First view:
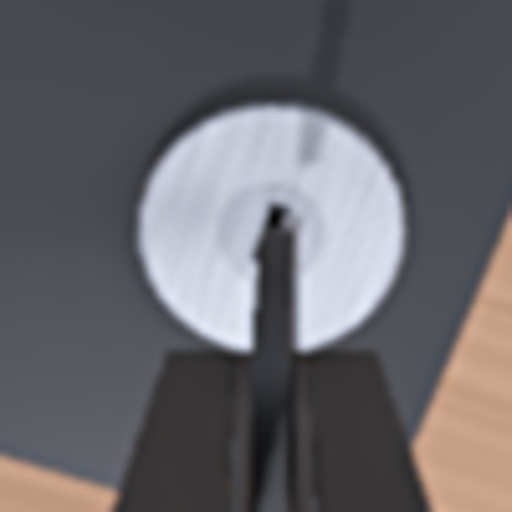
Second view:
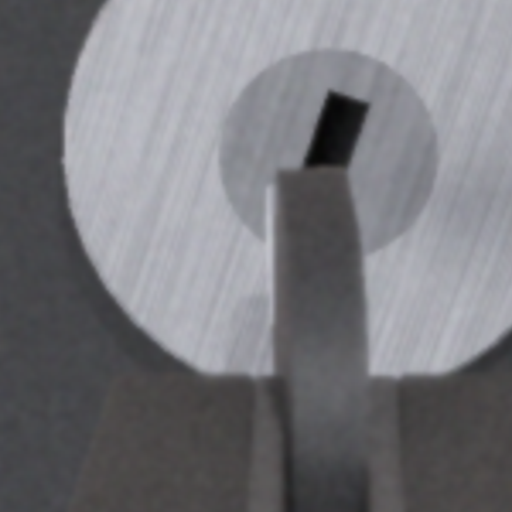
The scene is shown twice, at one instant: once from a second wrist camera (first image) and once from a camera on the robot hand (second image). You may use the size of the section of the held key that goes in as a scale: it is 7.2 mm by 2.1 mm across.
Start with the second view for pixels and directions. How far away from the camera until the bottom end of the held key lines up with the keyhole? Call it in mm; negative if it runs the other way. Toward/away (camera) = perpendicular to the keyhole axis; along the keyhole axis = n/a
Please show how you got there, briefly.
The second view: tip at (283, 231), keyhole at (328, 156)
The first view: tip at (293, 226), keyhole at (271, 233)
Let g be the gap along the axis, d the offset away from the second view's camera, and s the offset to the right in the second view
s ≈ -2.7 mm
In the second view it looks 4.2 mm out along the axis: 0.27 g + 0.96 d + 0.03 s = 4.2
In the first view it looks -0.9 mm out along the axis: 0.32 g - 0.95 d + 0.04 s = -0.9
Solving: g = 5.9 mm, d = 2.8 mm
Answer: -2.8

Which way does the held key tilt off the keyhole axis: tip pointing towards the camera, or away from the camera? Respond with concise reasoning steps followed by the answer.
If it were straight, the held key would be seen about 17° from end-on
It's seen about 15° from end-on
Its back end leans 17 - 15 = 2° towards the camera, so its tip points away from the camera
Answer: Away

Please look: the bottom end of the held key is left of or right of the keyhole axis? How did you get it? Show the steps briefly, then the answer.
Tip at (283, 231), keyhole at (328, 156)
Gap along the axis ≈ 5.9 mm
Pushed straight in, it lands at (284, 203)
Its miss has a component of 44.9 px left
Scale that way ≈ 16.65 px/mm
Offset = 44.9 / 16.65 = 2.7 mm
Answer: Left

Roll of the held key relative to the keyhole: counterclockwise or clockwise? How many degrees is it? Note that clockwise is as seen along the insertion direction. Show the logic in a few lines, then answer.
Across its tip, its midline runs from (266, 232) to (301, 231)
Matched to the keyhole, that would run from (267, 226) to (300, 237)
So it's rolled about 19° counterclockwise
Answer: 19 deg counterclockwise

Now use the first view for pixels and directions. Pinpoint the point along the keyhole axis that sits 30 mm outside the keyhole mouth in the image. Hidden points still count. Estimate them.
(268, 326)

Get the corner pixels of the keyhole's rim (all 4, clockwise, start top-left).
(271, 201), (292, 208), (271, 265), (250, 259)

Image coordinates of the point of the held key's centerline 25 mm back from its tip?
(285, 309)

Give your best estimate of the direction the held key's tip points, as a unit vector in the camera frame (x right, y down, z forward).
[0.06, -0.47, 0.88]

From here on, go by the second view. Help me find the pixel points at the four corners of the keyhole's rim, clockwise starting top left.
(328, 89), (371, 103), (328, 223), (286, 209)

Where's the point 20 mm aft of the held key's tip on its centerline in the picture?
(296, 333)

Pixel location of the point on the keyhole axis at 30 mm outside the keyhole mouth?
(334, 316)

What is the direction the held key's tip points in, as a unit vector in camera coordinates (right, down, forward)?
[-0.03, -0.37, 0.93]

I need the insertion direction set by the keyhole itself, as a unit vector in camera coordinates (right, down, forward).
[0.01, -0.40, 0.92]

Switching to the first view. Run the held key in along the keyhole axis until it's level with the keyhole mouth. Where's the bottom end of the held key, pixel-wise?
(293, 211)

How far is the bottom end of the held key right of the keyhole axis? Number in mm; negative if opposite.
2.6

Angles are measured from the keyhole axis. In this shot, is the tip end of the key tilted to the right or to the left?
It's tilted to the right.

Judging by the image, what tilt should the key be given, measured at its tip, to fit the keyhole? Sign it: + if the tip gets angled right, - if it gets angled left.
-2°
